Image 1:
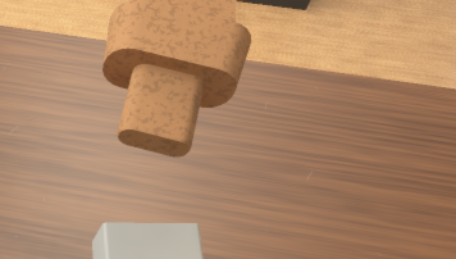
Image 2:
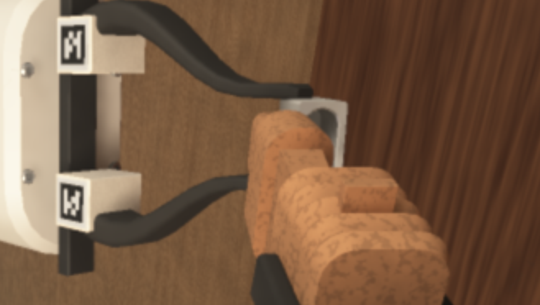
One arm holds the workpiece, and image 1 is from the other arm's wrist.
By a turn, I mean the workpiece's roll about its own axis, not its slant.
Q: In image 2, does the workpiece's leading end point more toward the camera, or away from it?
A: Away
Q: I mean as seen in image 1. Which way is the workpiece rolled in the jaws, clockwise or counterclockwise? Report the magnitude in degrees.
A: 2 deg clockwise
